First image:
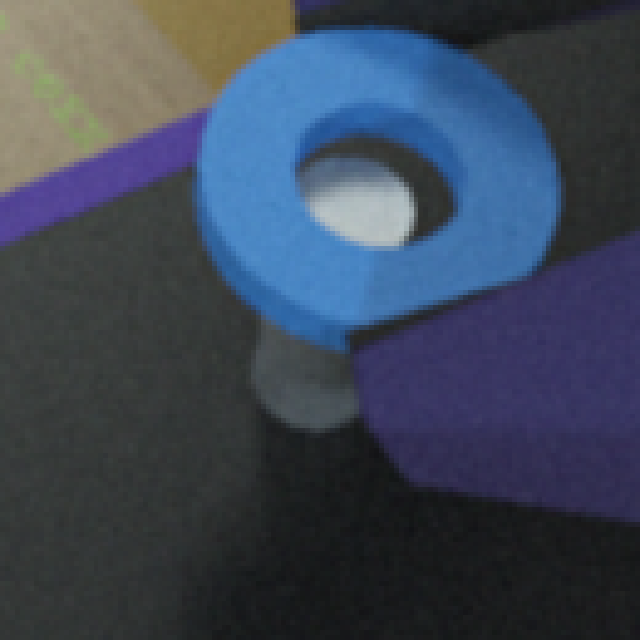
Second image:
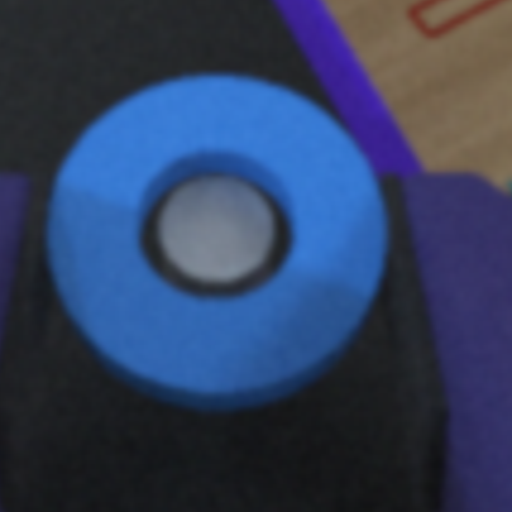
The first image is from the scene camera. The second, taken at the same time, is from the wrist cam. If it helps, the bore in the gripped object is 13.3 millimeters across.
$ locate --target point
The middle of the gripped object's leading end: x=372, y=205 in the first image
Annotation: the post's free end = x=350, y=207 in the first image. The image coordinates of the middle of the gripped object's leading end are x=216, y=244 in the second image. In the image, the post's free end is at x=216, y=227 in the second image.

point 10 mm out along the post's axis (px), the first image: x=368, y=132
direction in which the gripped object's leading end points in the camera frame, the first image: [-0.08, 0.66, 0.75]
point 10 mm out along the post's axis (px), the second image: x=216, y=172
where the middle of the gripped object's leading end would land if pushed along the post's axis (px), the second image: x=216, y=245
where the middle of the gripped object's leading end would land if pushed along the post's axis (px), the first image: x=371, y=207
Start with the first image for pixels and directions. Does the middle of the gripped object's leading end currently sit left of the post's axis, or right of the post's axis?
right
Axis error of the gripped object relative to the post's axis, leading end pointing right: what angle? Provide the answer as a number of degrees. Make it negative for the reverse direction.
0
